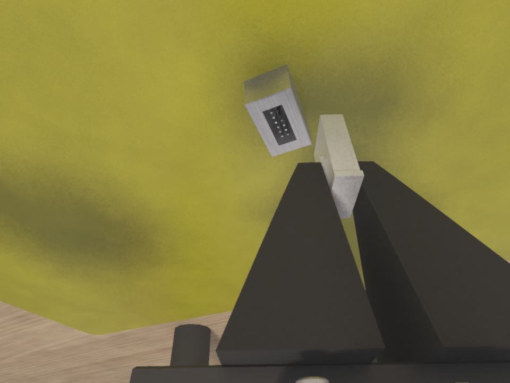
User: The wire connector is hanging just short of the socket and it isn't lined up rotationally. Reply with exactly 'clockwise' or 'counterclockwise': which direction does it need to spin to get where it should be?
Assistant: counterclockwise
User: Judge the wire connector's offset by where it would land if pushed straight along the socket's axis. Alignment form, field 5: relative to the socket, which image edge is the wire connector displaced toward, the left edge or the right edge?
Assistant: Right edge
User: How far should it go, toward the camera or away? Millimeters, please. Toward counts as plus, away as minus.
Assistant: -0.7 mm
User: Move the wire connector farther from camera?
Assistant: Yes
